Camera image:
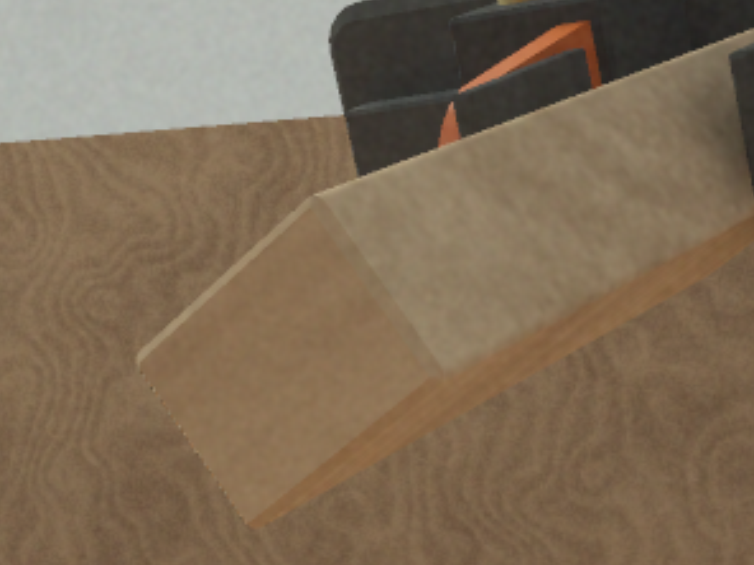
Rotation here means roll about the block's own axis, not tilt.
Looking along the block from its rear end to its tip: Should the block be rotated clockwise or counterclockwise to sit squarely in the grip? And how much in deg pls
28° counterclockwise
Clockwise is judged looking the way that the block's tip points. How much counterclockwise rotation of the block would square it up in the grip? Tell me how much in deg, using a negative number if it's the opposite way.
28
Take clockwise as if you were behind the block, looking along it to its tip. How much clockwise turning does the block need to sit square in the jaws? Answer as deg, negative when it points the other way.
-28
